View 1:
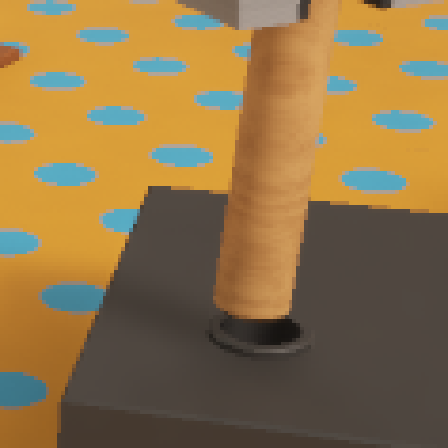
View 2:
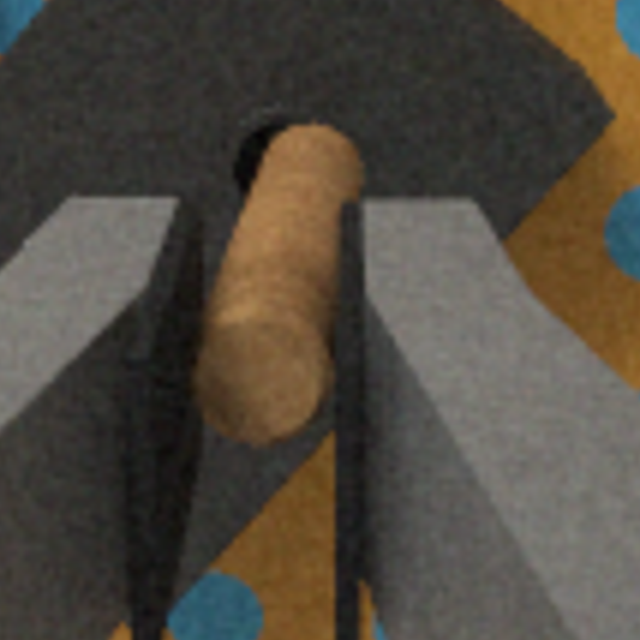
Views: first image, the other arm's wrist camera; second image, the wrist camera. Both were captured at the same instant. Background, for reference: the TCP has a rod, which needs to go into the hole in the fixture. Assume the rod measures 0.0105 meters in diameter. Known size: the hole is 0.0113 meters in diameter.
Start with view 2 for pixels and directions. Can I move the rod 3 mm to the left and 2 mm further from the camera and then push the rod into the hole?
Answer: No. Tilt the rod's rear end 2° to the right, pivoting on its leading end. Then make that move, and guide it straight in.

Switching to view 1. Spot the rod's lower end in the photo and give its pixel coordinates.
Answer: (250, 308)

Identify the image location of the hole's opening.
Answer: (261, 328)

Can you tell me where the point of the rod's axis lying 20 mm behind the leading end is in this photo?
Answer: (270, 177)

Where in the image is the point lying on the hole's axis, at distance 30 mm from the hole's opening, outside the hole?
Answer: (281, 132)

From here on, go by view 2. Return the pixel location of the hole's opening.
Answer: (285, 171)

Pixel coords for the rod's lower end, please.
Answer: (312, 170)

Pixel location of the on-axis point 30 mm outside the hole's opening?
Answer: (271, 262)

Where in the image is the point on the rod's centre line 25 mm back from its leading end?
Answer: (294, 239)

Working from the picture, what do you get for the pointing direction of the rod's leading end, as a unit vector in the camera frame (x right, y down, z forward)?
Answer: [0.13, -0.18, 0.98]

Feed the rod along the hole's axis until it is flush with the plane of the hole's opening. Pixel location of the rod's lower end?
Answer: (313, 159)

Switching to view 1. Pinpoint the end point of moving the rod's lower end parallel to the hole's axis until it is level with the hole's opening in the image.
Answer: (248, 335)
